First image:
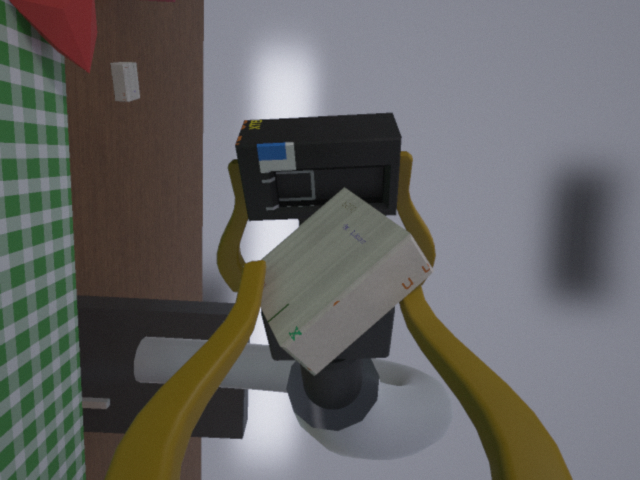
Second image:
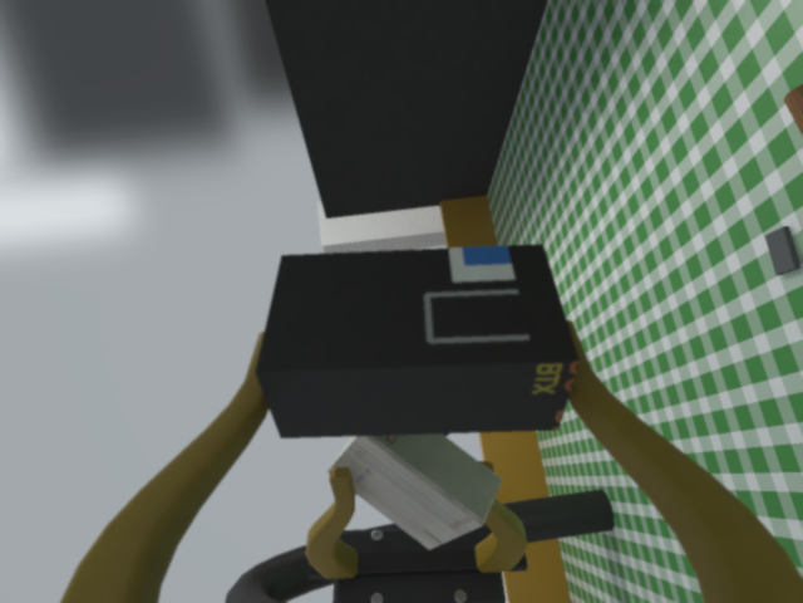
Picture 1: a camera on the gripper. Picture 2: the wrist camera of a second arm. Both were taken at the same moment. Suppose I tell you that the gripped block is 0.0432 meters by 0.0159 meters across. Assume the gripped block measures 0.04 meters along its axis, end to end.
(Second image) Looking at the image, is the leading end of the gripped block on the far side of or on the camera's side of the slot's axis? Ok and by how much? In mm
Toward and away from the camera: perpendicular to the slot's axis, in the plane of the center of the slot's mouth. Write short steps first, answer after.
Leading end at (434, 455), slot at (400, 385)
Gap along the axis ≈ 35.4 mm
Pushed straight in, it lands at (435, 384)
Its miss has a component of 0.6 px away from the camera
Scale that way ≈ 3.35 px/mm
Offset = 0.6 / 3.35 = 0.2 mm
Final answer: far side, 0.2 mm

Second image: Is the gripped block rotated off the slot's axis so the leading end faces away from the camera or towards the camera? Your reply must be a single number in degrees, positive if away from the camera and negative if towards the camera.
-10

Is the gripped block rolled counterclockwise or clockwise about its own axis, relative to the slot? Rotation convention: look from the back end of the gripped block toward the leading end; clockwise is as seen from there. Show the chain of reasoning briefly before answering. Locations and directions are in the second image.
Across its leading end, its midline runs from (378, 412) to (492, 499)
Matched to the slot, that would run from (367, 445) to (497, 465)
So it's rolled about 30° counterclockwise
Final answer: counterclockwise

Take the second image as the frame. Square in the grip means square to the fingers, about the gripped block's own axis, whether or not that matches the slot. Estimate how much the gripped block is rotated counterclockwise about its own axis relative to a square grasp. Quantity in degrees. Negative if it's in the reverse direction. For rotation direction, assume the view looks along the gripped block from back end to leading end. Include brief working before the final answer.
Across its leading end, its midline runs from (378, 412) to (492, 499)
Square in the fingers, that would run from (367, 449) to (497, 461)
So it's rolled about 33° counterclockwise
Final answer: 33

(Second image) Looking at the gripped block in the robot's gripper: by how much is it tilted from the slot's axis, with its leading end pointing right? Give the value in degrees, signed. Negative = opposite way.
23

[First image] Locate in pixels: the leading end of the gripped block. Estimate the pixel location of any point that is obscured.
(306, 244)

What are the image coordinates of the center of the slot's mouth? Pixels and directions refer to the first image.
(330, 190)

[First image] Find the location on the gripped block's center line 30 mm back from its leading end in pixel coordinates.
(345, 289)

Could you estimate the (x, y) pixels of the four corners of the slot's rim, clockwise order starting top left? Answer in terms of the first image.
(273, 174), (385, 169), (383, 205), (278, 209)

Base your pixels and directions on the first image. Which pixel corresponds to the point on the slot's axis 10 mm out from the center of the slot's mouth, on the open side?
(330, 203)

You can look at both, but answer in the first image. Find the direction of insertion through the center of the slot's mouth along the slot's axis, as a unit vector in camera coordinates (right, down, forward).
[0.01, -0.60, 0.80]

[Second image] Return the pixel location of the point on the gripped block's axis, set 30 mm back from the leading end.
(398, 483)

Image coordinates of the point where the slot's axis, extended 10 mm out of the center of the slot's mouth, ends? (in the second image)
(402, 408)

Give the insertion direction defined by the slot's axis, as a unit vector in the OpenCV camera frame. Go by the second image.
[-0.05, -0.71, -0.71]

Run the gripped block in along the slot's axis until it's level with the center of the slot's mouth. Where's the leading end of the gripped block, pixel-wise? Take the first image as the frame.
(308, 190)
